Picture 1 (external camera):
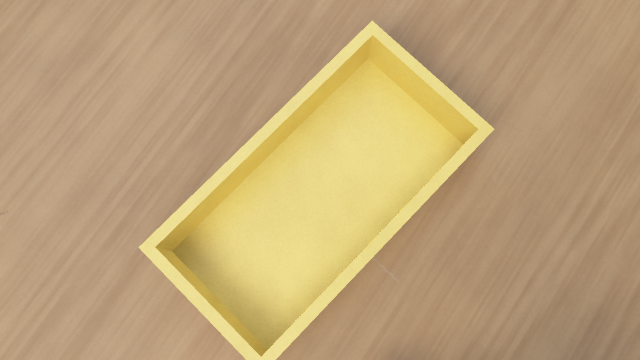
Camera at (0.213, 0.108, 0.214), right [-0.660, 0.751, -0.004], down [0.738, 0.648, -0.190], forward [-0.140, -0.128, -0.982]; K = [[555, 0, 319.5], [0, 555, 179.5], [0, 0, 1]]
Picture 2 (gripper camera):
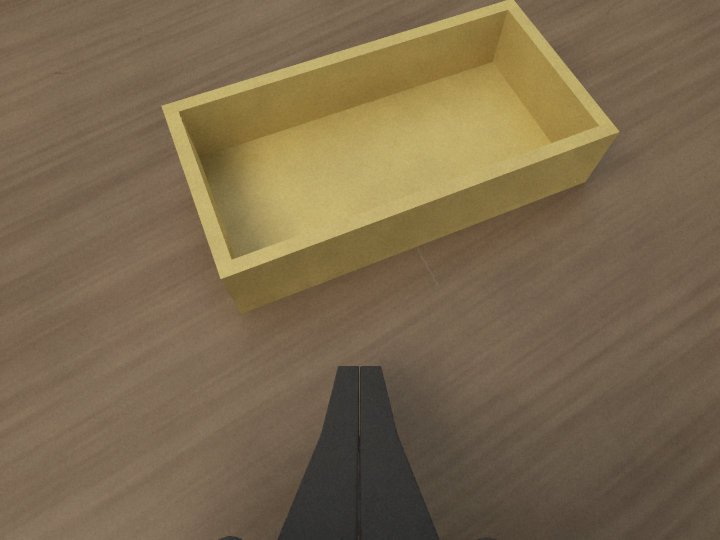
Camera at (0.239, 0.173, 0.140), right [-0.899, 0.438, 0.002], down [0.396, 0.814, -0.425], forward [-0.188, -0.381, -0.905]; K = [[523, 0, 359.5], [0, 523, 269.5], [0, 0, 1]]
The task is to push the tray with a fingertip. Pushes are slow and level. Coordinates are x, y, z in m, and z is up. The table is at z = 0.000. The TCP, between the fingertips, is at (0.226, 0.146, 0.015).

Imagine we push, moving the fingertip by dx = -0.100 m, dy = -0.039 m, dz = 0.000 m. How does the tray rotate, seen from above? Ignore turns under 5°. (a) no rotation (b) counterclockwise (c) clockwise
b

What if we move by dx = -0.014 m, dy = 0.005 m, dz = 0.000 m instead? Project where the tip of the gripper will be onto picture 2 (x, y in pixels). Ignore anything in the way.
(421, 372)

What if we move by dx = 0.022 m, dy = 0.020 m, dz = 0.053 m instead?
(271, 498)

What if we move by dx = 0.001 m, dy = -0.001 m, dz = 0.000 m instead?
(355, 376)

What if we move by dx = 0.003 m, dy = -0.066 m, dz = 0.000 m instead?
(249, 180)
